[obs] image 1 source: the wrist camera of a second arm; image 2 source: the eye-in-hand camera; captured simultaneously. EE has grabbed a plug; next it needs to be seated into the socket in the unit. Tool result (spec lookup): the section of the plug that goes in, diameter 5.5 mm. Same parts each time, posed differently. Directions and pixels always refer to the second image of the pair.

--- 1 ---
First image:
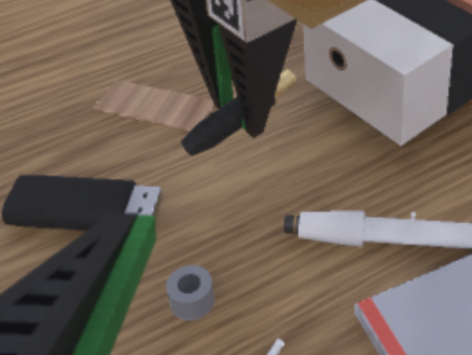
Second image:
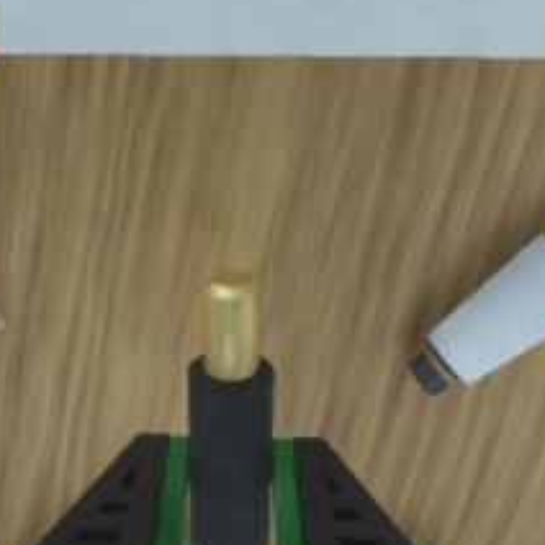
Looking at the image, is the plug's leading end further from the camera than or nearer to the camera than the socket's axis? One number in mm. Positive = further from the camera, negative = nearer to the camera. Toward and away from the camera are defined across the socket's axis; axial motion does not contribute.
-6.6

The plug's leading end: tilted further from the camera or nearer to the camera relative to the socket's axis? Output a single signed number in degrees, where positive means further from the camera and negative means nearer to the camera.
-6

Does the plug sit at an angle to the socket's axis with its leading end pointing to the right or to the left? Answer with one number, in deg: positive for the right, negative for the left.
0

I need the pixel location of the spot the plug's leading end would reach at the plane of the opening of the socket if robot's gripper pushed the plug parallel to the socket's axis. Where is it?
(234, 47)

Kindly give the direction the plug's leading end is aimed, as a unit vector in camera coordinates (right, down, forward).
[0.00, -0.90, -0.45]

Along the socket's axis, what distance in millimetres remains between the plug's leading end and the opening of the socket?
22.4 mm

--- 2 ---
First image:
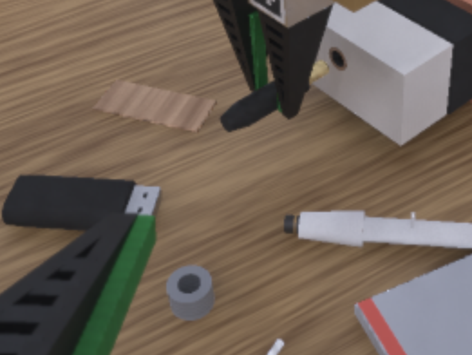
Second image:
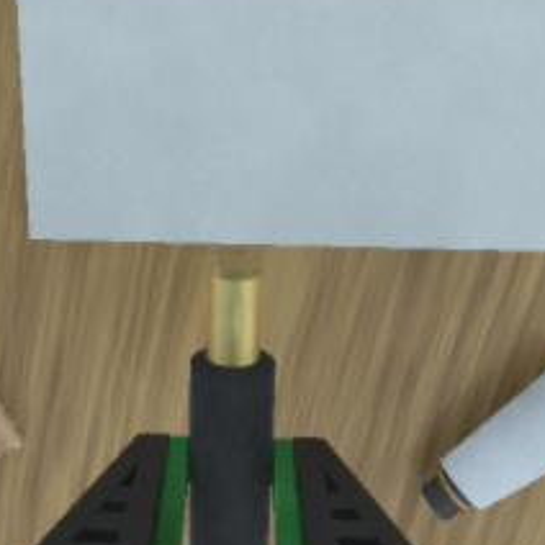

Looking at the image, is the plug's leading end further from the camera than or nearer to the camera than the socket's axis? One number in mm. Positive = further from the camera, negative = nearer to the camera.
0.0

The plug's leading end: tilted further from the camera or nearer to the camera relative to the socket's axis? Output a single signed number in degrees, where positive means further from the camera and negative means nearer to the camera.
0

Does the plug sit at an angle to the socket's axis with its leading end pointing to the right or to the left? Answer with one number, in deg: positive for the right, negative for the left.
0

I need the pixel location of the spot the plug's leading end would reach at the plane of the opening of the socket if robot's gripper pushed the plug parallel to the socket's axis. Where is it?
(236, 207)

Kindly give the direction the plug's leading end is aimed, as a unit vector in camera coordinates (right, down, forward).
[0.01, -0.94, -0.33]

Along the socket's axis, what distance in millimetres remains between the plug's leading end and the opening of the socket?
5.9 mm

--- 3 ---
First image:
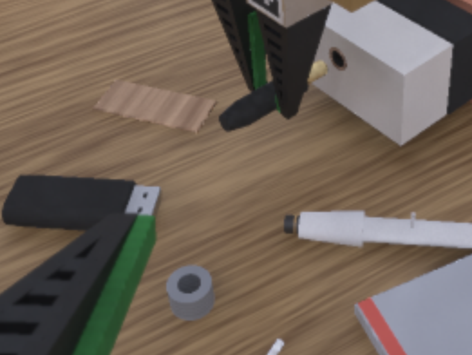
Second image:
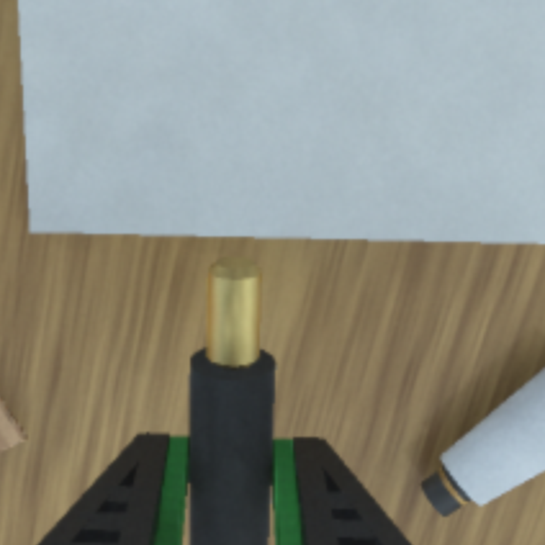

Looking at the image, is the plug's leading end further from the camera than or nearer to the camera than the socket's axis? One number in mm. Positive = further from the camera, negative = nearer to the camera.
-0.2

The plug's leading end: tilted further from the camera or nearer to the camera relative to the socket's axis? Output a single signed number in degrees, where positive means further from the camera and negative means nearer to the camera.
0

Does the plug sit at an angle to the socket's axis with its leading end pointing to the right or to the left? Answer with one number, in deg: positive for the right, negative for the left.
0

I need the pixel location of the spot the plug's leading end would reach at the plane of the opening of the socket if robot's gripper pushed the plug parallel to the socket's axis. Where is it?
(236, 202)

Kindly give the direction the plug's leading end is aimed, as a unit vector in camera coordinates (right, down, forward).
[0.01, -0.95, -0.32]

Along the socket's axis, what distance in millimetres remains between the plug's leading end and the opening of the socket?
6.4 mm

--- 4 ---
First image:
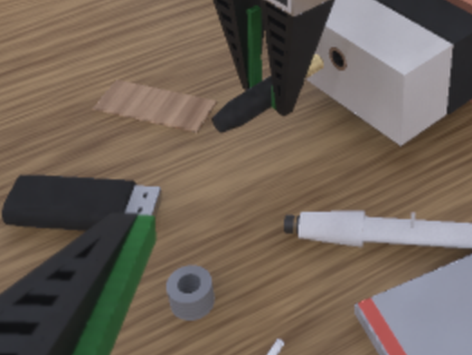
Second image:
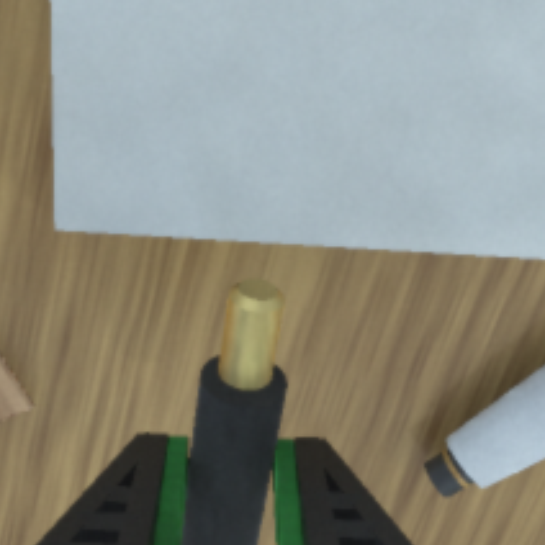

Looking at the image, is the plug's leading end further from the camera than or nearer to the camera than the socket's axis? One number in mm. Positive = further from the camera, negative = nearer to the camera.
-3.8

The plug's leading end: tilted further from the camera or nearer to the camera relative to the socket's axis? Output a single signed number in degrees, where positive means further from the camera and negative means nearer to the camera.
-7

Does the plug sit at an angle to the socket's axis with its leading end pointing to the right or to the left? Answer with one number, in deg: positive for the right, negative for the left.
4

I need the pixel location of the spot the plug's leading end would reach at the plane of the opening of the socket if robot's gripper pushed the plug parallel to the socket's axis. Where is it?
(264, 212)

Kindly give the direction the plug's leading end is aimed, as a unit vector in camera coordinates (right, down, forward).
[0.11, -0.86, -0.51]

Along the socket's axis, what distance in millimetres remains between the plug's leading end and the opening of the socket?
8.0 mm

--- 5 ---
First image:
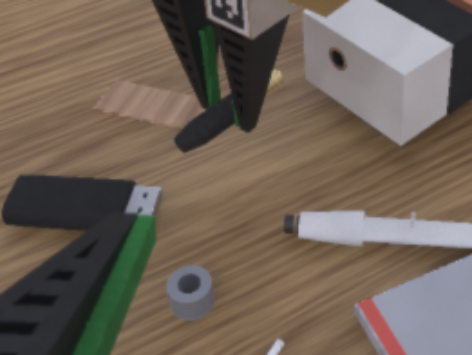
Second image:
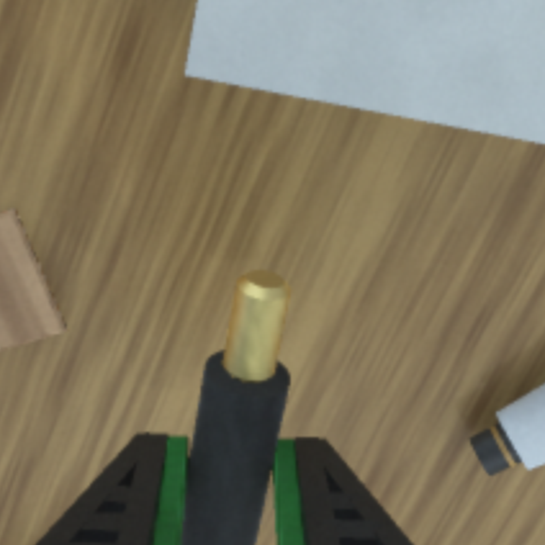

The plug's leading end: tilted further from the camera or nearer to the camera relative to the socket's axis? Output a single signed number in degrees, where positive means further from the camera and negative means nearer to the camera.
-5

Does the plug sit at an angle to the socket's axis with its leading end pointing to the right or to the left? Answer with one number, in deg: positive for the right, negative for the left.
-1

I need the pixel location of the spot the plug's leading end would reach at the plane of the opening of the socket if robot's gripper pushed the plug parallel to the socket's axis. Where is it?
(310, 75)

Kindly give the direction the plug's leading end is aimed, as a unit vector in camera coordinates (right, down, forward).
[0.14, -0.89, -0.43]

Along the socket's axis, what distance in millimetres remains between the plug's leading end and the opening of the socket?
20.4 mm
